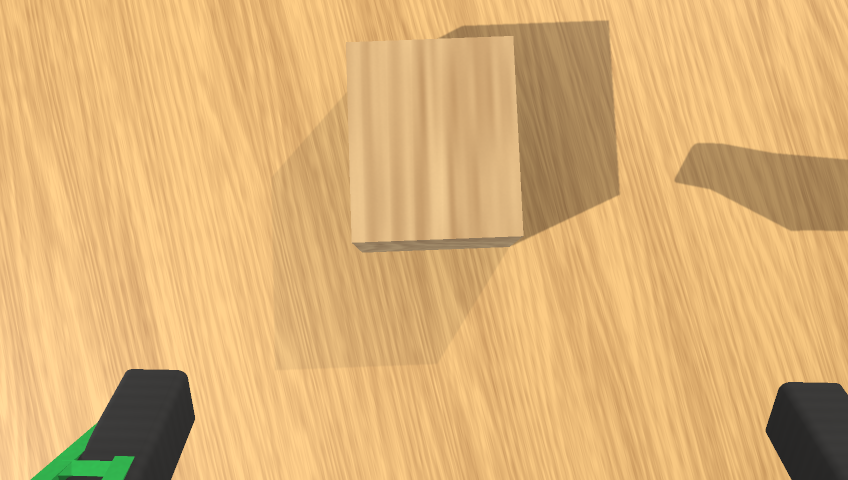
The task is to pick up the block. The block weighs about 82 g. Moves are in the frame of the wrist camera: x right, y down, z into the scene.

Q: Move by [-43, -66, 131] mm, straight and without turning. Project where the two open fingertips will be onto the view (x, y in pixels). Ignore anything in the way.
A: [185, 128] and [473, 134]

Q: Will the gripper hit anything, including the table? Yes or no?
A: Yes
